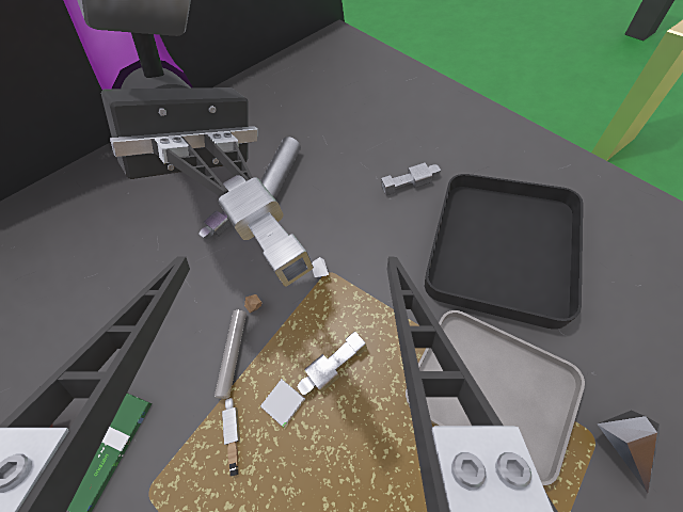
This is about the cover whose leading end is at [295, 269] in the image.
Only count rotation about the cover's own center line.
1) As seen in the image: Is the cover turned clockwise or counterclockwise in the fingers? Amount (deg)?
counterclockwise, 26°
